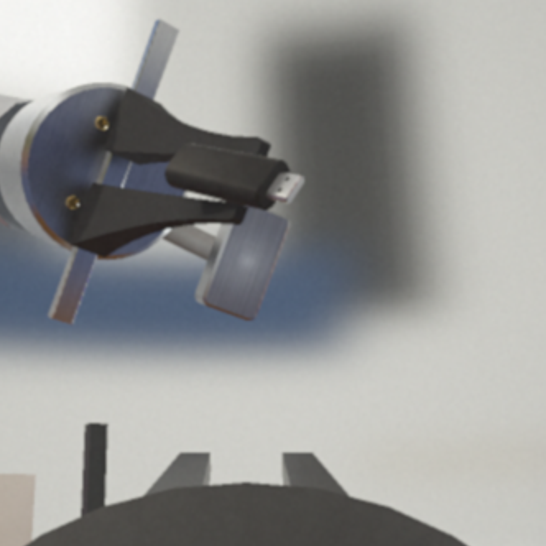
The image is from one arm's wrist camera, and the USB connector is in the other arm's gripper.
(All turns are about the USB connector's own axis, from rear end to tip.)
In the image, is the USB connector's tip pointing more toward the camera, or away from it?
toward
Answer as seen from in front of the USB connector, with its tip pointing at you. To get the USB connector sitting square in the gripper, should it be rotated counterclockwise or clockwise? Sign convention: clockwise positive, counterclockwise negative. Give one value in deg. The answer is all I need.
-20
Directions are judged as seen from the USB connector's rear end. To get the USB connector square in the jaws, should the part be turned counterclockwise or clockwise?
clockwise
